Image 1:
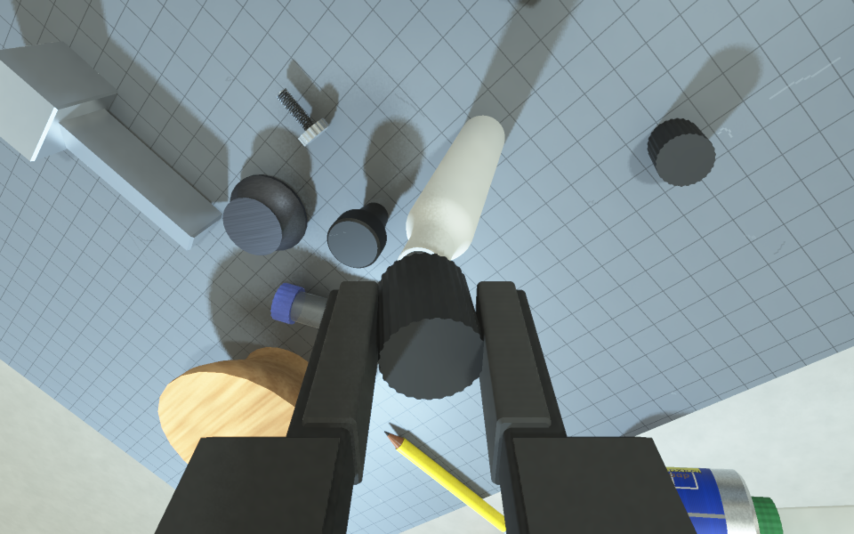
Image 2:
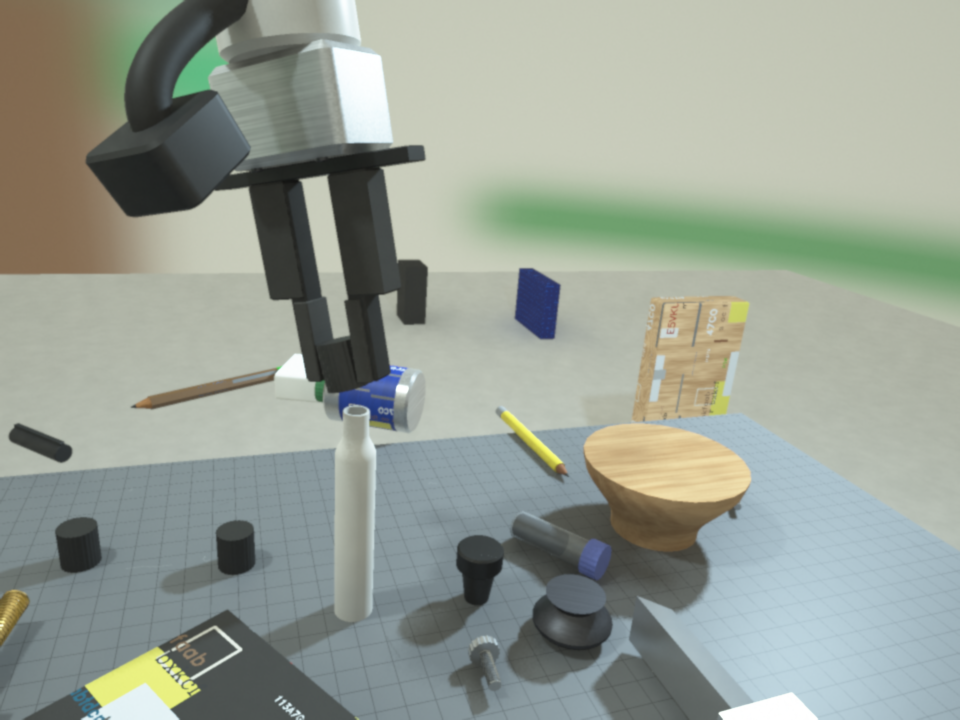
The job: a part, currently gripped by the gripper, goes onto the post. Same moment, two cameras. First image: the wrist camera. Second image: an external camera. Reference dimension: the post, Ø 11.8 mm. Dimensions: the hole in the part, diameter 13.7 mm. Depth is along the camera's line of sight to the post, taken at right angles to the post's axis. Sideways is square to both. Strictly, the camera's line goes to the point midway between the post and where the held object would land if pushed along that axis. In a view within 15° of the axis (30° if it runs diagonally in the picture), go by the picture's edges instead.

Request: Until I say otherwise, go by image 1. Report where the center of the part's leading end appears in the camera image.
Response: [422, 291]
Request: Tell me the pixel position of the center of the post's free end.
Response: [420, 268]
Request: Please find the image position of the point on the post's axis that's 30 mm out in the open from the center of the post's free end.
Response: [382, 350]
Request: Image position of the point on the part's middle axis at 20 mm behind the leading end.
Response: [432, 355]
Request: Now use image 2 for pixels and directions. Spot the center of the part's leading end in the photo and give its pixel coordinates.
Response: [349, 386]
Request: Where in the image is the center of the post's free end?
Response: [356, 410]
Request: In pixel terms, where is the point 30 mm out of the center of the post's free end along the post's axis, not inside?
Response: [357, 347]
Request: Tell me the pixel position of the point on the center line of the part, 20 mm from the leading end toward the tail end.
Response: [338, 343]
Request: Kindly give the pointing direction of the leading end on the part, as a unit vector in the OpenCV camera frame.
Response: [0.20, 0.96, 0.18]
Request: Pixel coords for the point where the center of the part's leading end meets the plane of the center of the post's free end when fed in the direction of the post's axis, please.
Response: [348, 410]
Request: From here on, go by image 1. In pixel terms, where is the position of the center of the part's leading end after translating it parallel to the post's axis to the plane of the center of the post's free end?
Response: [433, 265]
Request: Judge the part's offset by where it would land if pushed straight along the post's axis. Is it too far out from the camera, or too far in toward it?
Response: Too far in toward the camera, 2.4 mm.
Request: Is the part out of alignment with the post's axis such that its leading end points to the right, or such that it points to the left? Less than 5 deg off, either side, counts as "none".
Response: Left
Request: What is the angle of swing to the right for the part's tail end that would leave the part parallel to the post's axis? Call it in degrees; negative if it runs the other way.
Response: -17.8
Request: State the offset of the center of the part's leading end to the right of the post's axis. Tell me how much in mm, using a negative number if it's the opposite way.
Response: 2.4
